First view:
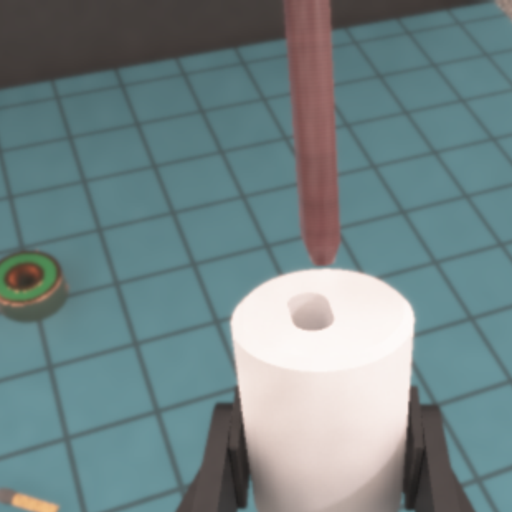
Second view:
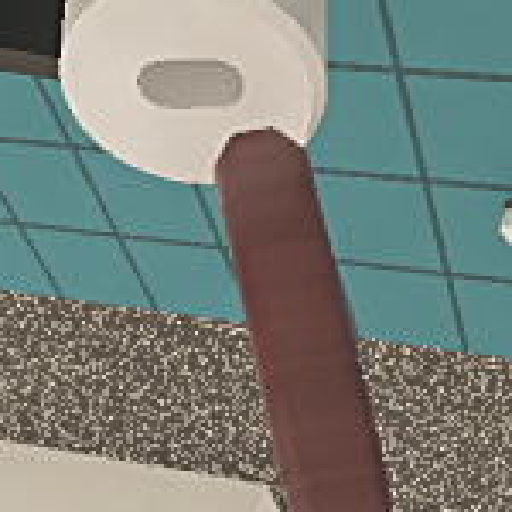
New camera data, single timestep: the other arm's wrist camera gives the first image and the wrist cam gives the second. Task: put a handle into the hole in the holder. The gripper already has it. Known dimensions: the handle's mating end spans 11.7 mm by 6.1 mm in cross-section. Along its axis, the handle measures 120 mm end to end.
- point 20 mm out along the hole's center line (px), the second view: (185, 214)
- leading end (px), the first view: (321, 260)
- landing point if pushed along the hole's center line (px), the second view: (255, 106)
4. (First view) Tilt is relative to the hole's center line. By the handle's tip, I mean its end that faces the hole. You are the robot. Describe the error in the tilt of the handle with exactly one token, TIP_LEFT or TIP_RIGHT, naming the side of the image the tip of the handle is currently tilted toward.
TIP_RIGHT
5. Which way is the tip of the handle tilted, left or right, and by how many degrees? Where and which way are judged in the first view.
Right, 2 degrees
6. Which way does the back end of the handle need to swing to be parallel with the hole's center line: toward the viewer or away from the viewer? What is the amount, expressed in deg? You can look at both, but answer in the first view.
11 degrees toward
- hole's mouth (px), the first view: (310, 311)
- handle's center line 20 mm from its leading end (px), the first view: (314, 142)
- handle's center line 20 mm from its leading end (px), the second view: (285, 270)
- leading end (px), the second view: (255, 140)
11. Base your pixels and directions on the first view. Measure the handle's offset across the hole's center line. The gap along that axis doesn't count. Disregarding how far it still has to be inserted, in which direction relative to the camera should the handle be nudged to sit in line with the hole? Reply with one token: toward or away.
toward
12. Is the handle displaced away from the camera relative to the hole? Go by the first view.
Yes
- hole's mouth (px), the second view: (191, 84)
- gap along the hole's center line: 6 mm
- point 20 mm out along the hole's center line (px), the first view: (305, 201)
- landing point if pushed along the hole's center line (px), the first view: (322, 287)
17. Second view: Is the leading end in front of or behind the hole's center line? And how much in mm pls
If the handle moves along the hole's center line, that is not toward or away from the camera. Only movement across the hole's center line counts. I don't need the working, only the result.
2 mm behind
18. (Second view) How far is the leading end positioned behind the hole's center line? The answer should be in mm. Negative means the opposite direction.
2
